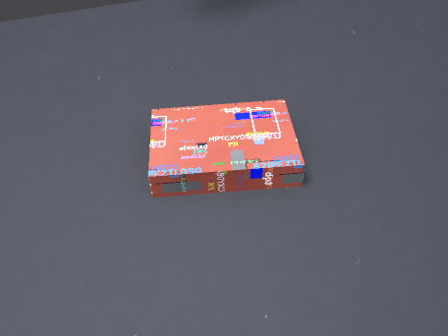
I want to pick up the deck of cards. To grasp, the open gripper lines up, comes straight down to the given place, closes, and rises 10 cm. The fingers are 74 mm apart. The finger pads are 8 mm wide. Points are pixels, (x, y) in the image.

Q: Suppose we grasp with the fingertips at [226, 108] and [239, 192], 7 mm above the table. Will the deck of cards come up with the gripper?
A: Yes.
